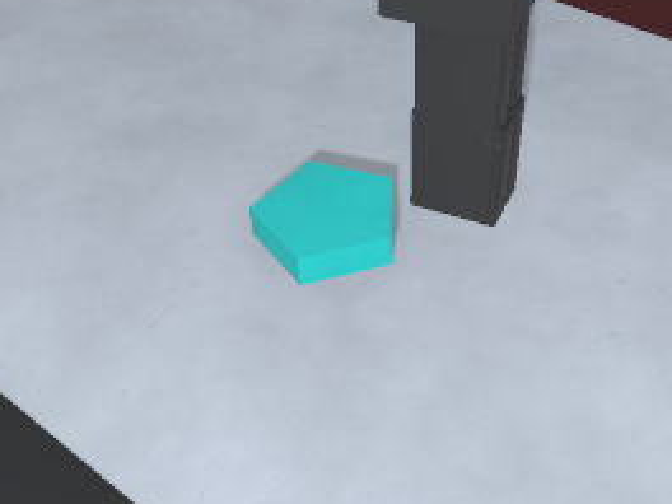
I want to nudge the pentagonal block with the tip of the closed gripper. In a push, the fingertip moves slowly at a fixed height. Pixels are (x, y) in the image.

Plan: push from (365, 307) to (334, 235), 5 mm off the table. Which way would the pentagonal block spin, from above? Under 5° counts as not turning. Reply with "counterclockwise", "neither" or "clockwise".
neither
